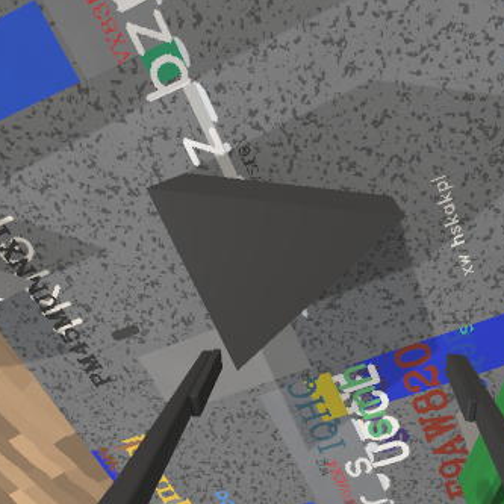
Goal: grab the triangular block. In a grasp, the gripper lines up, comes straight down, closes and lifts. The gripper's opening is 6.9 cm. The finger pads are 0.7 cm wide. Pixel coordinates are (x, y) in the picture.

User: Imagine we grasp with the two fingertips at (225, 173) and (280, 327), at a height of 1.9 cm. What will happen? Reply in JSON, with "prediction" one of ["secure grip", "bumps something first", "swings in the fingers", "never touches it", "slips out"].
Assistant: {"prediction": "secure grip"}
